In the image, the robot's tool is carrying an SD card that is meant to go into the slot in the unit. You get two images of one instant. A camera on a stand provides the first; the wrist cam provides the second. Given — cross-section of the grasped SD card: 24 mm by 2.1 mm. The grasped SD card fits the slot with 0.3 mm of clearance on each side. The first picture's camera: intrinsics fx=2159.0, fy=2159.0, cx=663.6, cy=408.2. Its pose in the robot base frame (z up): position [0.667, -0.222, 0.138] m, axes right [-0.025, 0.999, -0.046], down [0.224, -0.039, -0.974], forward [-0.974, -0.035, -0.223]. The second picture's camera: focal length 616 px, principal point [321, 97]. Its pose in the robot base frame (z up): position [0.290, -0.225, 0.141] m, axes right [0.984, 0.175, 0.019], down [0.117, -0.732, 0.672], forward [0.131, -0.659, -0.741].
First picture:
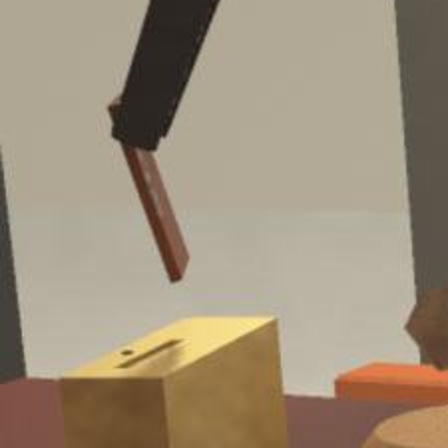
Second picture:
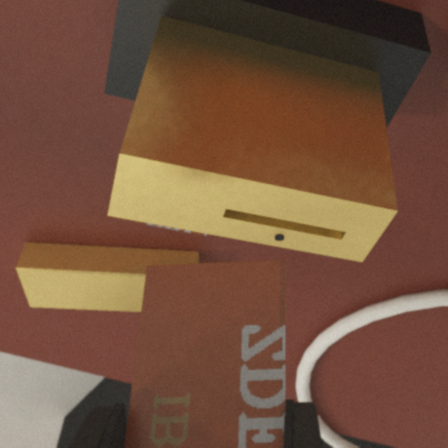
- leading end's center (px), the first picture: [180, 270]
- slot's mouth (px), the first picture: [149, 353]
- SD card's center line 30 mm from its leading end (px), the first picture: [122, 109]
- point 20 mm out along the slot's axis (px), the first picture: [138, 239]
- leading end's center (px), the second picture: [216, 264]
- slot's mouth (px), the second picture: [285, 224]
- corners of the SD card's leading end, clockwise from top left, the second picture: [146, 264], [284, 259], [285, 263], [149, 268]
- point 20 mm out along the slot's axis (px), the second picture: [282, 319]
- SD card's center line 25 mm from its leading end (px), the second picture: [207, 424]
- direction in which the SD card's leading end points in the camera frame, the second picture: [-0.04, -0.83, 0.56]
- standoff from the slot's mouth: 12.4 mm
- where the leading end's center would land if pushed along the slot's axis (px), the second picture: [223, 207]
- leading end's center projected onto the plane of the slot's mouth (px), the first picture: [187, 339]
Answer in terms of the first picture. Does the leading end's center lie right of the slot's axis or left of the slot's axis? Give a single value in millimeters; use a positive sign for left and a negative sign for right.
-6.7
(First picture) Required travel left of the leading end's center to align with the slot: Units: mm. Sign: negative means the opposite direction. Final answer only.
+6.7
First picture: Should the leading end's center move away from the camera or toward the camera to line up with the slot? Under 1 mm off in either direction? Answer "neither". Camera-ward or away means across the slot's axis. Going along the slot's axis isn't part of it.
toward
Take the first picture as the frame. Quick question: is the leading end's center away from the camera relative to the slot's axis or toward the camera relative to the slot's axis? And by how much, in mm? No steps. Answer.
away, 11.0 mm
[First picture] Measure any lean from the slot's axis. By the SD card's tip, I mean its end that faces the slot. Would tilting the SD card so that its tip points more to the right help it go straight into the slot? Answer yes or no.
no
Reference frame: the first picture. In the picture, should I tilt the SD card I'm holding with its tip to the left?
Yes
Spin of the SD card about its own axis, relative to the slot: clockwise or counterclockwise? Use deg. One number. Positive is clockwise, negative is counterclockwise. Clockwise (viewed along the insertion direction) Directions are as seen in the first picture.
-20
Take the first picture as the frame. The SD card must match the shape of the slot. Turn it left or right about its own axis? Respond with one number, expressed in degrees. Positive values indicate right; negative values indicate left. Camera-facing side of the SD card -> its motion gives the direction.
-20
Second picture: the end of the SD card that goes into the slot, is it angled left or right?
left
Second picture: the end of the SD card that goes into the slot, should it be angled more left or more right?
right
